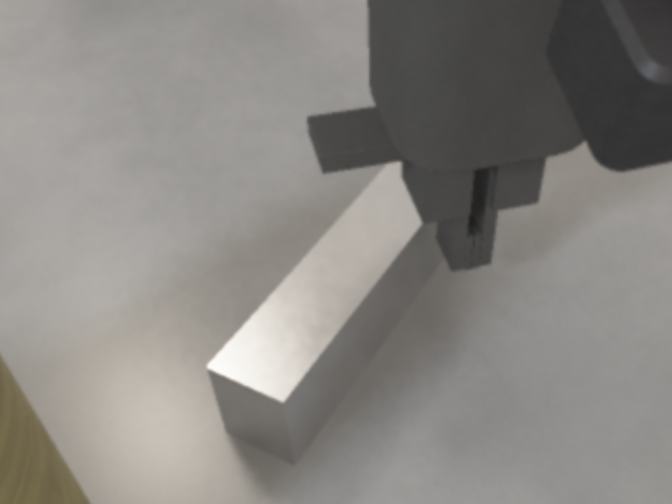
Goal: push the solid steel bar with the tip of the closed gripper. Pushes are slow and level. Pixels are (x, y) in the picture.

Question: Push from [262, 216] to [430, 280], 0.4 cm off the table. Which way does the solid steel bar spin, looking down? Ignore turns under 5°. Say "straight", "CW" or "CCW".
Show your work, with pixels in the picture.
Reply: In the picture, it goes mostly right.
The center of mass is at [362, 280]. Projected to the push's height, it's at [363, 304].
The push's line passes above the center of mass.
Pushing right, above the center of mass, turns it clockwise.
Answer: CW
